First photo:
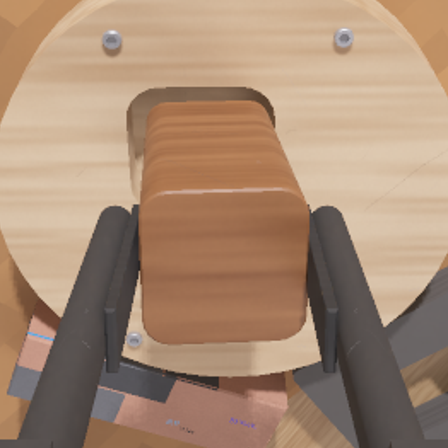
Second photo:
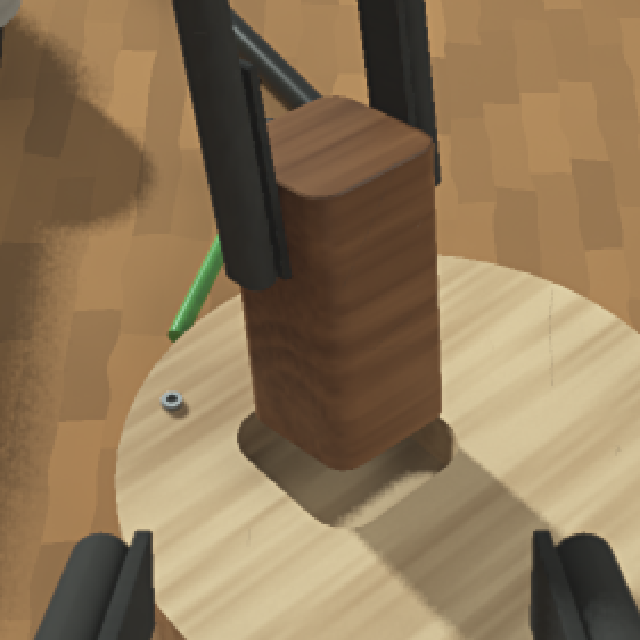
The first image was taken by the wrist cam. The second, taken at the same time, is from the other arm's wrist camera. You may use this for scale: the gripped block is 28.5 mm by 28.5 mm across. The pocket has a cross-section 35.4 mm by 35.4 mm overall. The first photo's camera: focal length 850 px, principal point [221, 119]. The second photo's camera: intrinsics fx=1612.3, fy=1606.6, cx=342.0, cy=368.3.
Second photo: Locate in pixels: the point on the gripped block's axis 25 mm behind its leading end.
[340, 305]
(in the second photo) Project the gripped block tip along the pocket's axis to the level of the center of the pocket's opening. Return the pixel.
[348, 430]
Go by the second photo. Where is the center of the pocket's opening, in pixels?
[347, 439]
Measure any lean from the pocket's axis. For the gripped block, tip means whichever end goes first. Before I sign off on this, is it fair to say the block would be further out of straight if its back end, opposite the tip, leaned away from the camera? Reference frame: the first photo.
No
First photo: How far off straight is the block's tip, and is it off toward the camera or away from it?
12°, away from the camera
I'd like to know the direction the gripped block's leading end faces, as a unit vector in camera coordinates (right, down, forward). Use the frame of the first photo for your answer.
[-0.06, -0.27, 0.96]
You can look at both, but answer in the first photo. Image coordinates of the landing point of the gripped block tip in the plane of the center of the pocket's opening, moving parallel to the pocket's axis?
[208, 147]
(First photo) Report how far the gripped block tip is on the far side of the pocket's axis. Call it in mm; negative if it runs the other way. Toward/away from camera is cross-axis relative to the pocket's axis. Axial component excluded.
-1.6
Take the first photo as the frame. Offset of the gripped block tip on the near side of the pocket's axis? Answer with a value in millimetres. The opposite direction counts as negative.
1.6
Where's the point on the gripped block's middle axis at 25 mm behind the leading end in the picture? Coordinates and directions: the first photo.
[213, 197]
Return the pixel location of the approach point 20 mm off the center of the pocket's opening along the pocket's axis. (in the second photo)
[349, 371]
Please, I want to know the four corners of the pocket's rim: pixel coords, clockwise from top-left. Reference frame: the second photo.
[219, 433], [351, 346], [475, 445], [341, 543]
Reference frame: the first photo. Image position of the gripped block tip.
[208, 159]
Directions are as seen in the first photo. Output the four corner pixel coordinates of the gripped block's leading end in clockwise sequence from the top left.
[145, 102], [268, 99], [267, 213], [149, 217]
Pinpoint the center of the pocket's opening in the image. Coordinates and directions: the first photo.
[201, 152]
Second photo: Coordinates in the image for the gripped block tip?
[348, 411]
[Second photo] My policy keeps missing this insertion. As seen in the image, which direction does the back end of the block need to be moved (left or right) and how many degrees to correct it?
Right, 5 degrees
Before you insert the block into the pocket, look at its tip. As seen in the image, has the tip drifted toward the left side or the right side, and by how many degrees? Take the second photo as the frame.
The right side, 5 degrees
